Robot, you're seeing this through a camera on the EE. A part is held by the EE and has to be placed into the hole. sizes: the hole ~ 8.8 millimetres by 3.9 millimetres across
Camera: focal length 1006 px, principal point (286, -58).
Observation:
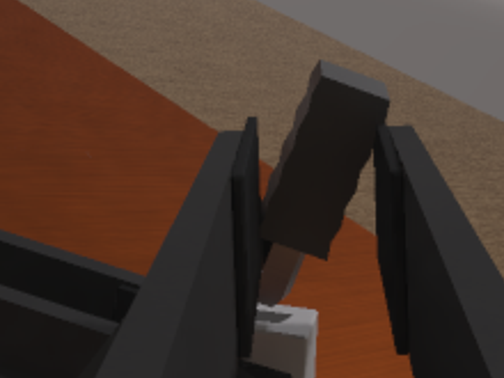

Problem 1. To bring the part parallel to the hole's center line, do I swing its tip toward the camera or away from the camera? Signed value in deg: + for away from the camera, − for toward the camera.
-6
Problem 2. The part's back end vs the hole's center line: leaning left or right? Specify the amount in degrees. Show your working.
Tip at (263, 301)
30 mm back along its center line: (332, 133)
If it were straight, that would be at (272, 115)
The difference has a component of 59.8 px right
At about 6.44 px/mm, that's 59.8 / 6.44 = 9.3 mm
Its back end leans asin(9.3 / 30) = 18° that way, so its tip points left
Answer: right, 18 deg
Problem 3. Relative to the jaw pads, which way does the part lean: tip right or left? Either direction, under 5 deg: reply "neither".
left
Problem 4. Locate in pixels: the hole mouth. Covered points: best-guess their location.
(265, 316)
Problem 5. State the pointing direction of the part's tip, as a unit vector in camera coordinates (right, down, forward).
[-0.36, 0.92, 0.16]
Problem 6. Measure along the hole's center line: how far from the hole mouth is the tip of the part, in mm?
3.0 mm
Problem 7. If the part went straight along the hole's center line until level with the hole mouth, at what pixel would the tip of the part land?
(262, 319)
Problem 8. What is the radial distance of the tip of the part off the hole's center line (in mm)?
1.3 mm
